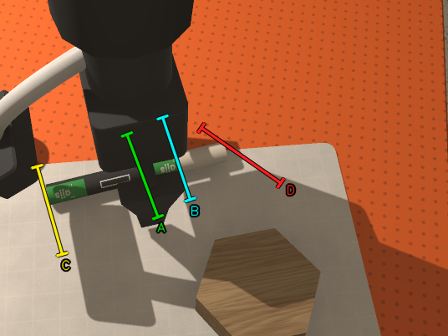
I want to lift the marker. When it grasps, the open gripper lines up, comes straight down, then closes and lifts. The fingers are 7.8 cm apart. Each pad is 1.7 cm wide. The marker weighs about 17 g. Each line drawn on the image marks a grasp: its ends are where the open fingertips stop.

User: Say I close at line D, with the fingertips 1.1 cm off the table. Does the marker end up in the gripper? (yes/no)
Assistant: no
